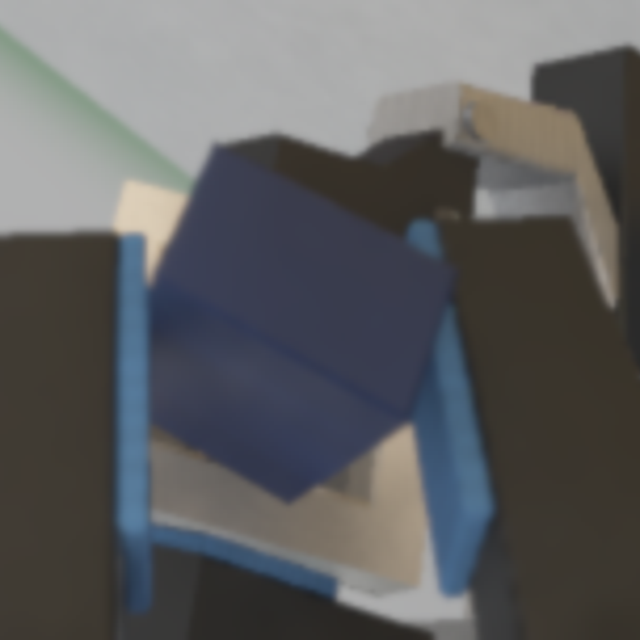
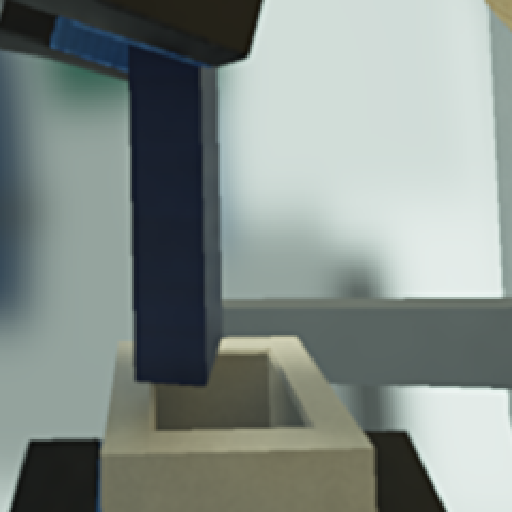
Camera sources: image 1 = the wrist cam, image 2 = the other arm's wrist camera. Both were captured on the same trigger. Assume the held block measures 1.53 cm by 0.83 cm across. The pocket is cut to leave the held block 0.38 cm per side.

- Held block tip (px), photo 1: (229, 409)
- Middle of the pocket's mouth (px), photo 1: (260, 366)
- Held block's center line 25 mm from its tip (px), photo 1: (255, 363)
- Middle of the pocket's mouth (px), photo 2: (219, 383)
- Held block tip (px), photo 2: (182, 359)
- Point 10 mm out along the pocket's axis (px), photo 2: (217, 299)
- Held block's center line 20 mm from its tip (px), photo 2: (179, 198)
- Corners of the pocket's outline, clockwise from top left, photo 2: (153, 352), (267, 349), (308, 425), (154, 428)
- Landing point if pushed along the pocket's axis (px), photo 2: (182, 377)
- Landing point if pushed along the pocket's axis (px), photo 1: (228, 412)

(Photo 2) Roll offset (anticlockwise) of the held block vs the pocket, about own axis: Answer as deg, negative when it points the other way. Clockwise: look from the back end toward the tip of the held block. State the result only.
-13.1

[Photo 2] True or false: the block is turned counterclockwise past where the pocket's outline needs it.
False

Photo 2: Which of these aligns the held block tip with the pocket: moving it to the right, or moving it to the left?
Right

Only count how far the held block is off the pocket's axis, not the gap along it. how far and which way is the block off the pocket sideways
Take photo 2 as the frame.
4 mm left

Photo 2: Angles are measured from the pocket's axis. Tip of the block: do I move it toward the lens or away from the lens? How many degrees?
Toward the lens, 2.1°

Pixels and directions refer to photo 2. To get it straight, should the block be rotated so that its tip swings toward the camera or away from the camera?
Toward the camera

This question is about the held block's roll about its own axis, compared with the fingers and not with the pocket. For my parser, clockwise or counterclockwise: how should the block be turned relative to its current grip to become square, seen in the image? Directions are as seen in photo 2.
counterclockwise

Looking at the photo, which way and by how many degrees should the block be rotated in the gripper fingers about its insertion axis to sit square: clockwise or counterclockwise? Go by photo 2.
counterclockwise, 28.4°

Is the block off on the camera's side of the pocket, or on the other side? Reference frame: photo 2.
the other side

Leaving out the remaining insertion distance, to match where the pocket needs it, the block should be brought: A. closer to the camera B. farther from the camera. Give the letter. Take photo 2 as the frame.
A
